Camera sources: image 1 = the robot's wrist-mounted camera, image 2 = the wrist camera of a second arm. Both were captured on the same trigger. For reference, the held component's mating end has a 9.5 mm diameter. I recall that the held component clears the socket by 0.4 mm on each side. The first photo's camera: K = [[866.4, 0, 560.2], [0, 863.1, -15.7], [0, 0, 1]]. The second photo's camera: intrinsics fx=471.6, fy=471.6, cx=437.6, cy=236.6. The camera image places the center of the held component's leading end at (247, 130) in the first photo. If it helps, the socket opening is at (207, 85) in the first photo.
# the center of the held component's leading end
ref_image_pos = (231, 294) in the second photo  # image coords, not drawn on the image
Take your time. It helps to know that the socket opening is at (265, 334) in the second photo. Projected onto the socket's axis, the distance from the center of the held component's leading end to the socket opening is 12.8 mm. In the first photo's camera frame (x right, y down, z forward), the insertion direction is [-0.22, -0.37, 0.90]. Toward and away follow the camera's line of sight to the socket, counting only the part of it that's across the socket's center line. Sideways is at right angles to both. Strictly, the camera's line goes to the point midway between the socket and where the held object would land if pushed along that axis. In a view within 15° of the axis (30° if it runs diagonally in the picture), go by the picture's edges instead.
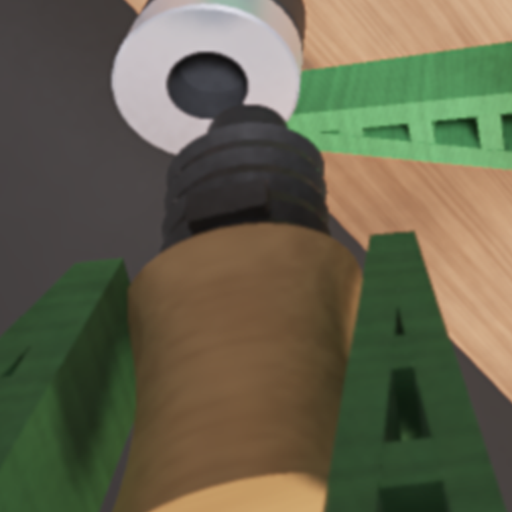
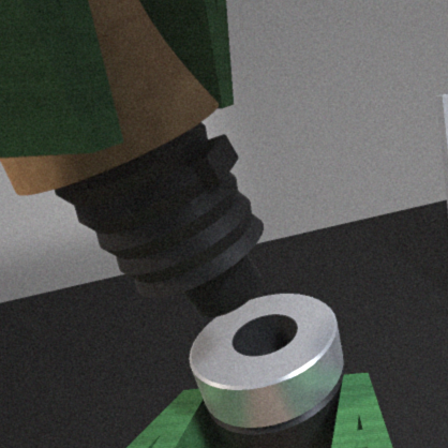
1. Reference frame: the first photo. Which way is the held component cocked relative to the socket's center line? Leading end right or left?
Left

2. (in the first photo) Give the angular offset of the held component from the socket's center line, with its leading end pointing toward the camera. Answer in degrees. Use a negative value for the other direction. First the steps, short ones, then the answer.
Leading end at (247, 130)
30 mm back along its center line: (248, 352)
If it were straight, that would be at (213, 301)
The difference has a component of 57.0 px away from the camera
At about 8.71 px/mm, that's 57.0 / 8.71 = 6.5 mm
Its tail end leans asin(6.5 / 30) = 13° that way, so its leading end points toward the camera
=> 13

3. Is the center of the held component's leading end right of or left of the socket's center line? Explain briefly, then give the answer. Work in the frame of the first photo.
Leading end at (247, 130), socket at (207, 85)
Gap along the axis ≈ 12.8 mm
Pushed straight in, it lands at (257, 81)
Its miss has a component of 47.4 px right
Scale that way ≈ 7.83 px/mm
Offset = 47.4 / 7.83 = 6.1 mm
=> Right
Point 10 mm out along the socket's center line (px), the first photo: (196, 124)
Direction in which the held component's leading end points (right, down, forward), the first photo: [-0.28, -0.59, 0.76]
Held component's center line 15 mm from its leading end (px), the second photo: (169, 206)
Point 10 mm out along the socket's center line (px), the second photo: (251, 284)
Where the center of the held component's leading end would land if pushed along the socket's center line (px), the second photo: (252, 361)

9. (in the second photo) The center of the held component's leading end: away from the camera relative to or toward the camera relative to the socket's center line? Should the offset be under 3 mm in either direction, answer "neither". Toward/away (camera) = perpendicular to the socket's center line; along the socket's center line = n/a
Toward

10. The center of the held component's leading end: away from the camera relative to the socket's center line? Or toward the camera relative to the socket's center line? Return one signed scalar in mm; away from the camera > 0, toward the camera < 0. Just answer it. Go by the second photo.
-5.6
